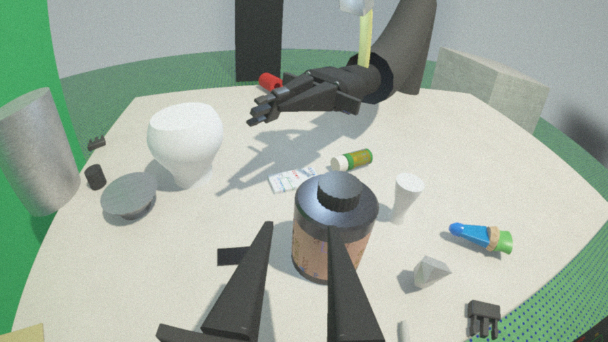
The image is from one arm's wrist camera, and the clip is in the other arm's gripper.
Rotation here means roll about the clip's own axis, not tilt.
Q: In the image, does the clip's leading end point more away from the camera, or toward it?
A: Toward
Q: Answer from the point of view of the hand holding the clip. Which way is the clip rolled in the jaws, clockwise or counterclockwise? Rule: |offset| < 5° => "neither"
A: Counterclockwise
